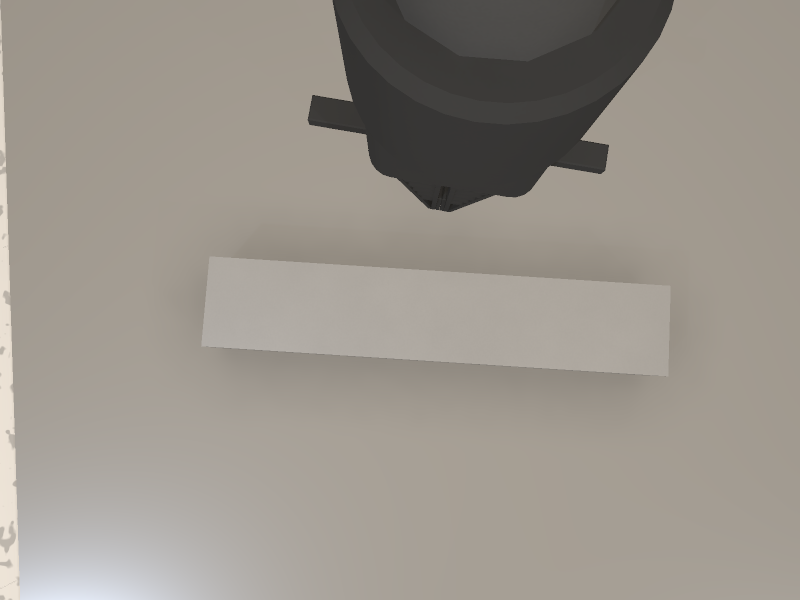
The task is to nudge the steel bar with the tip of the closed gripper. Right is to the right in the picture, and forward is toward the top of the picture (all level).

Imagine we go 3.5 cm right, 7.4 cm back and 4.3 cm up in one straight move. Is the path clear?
Yes
